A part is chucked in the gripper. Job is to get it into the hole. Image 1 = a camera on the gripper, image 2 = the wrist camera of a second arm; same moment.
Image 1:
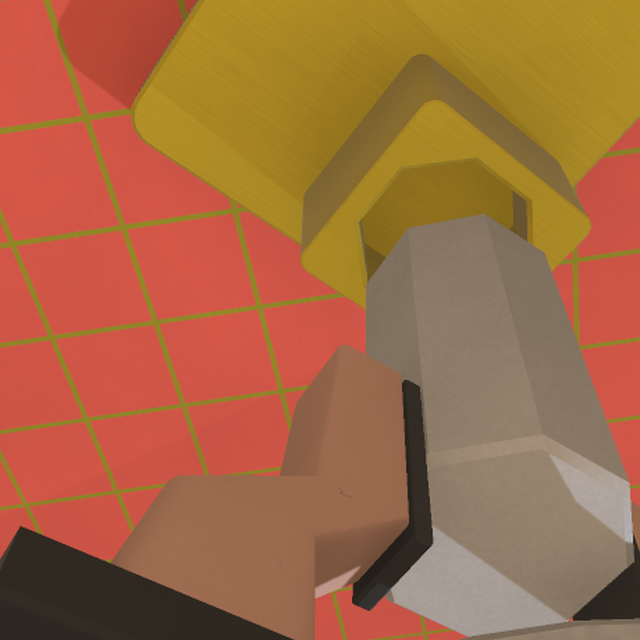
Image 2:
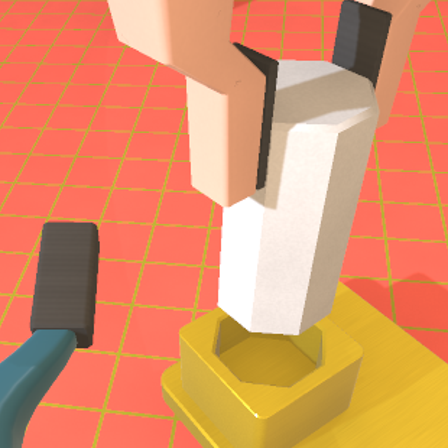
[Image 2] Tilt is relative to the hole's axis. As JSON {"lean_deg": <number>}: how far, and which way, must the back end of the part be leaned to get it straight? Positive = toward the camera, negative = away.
{"lean_deg": 2}
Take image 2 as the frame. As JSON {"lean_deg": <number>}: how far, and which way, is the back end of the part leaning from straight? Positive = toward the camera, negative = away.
{"lean_deg": -2}
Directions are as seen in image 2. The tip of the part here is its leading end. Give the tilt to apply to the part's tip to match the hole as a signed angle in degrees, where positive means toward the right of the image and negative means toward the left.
+2°
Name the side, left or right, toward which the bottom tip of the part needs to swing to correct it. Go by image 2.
right
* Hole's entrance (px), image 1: (445, 245)
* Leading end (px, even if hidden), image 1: (459, 298)
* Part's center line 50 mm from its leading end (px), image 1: (489, 470)
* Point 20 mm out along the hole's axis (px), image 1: (457, 294)
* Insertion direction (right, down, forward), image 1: [-0.06, -0.57, 0.82]
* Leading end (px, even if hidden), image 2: (273, 295)
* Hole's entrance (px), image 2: (269, 340)
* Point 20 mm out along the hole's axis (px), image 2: (273, 298)
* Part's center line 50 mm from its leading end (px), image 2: (294, 150)
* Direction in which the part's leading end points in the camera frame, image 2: [0.03, 0.70, 0.71]
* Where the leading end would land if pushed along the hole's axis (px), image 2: (268, 340)
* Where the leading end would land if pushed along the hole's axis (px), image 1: (447, 245)
